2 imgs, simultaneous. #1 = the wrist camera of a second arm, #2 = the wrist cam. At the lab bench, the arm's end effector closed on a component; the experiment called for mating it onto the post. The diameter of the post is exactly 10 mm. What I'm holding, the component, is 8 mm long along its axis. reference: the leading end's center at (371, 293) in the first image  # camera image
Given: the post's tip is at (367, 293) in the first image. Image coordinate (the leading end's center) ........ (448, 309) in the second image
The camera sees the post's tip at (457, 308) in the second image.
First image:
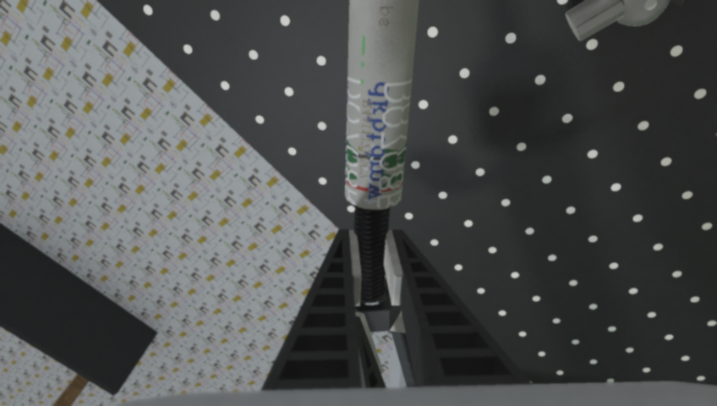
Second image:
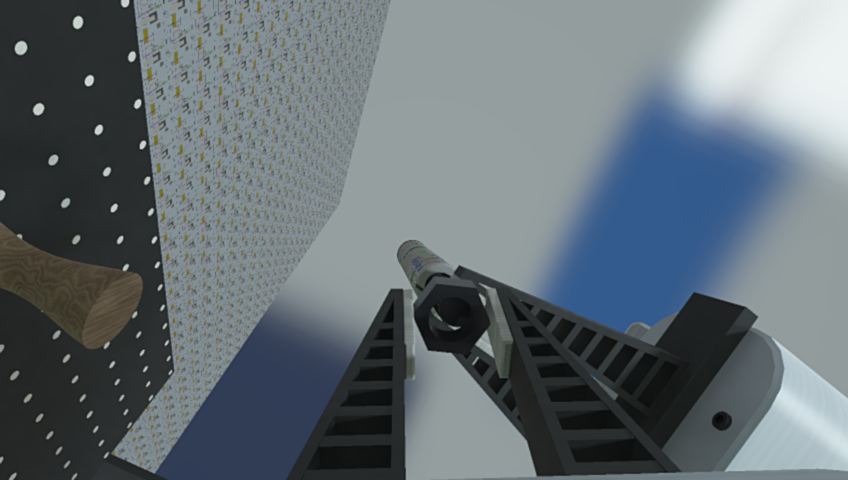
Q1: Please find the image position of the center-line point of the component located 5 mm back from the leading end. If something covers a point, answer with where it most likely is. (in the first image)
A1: (371, 305)
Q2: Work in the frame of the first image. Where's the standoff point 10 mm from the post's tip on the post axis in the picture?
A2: (366, 318)
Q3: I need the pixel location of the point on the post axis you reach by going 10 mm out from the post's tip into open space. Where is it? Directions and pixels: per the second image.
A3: (464, 317)
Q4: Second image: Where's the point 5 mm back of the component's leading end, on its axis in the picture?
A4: (450, 315)
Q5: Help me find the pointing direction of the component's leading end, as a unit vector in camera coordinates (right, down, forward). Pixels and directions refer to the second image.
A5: [-0.05, -0.13, 0.99]
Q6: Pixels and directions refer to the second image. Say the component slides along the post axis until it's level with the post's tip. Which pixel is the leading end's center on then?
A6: (447, 308)
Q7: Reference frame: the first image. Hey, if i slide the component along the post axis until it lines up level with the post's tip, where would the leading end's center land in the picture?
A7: (371, 289)
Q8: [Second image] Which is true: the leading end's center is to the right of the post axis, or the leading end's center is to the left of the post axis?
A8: Left
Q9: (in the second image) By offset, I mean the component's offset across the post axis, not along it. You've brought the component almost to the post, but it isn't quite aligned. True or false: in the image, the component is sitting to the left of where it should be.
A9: True
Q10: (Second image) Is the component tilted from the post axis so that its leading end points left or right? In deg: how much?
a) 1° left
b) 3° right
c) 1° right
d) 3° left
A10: b
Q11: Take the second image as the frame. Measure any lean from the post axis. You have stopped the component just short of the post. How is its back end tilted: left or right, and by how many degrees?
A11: Left, 3°
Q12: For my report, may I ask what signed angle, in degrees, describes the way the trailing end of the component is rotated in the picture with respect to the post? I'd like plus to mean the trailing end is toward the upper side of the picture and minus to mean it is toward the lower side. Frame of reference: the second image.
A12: -4°
